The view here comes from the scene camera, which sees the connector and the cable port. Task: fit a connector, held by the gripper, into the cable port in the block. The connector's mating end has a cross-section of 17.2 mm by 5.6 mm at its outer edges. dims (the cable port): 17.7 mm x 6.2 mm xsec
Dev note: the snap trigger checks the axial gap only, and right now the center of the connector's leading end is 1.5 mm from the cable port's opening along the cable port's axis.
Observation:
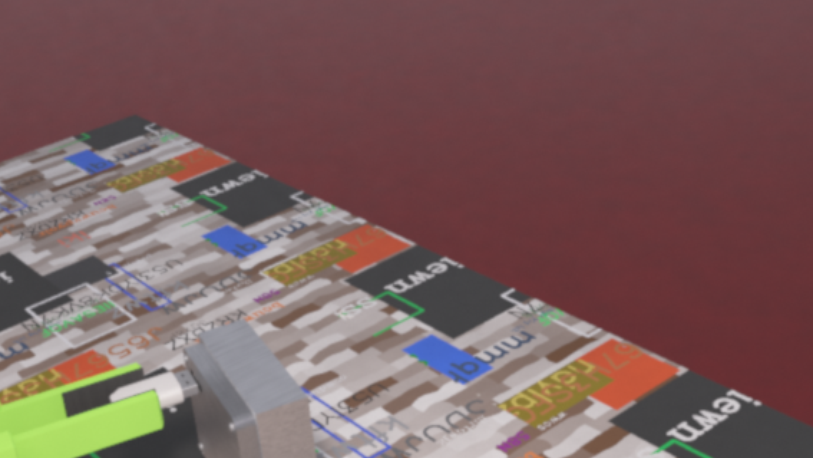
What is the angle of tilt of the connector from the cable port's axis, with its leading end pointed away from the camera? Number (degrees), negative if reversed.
-0.6
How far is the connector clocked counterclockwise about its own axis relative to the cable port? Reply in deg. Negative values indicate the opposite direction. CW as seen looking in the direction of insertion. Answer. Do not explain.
0.0
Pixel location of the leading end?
[193, 381]
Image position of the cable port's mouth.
[196, 380]
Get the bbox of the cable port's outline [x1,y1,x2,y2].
[189, 367, 202, 394]
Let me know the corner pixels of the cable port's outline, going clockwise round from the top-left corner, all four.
[189, 367], [200, 383], [202, 394], [191, 377]
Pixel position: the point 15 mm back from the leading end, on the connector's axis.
[165, 390]
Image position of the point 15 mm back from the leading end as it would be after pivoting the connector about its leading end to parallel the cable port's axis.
[165, 390]
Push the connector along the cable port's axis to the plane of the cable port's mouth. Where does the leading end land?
[196, 380]
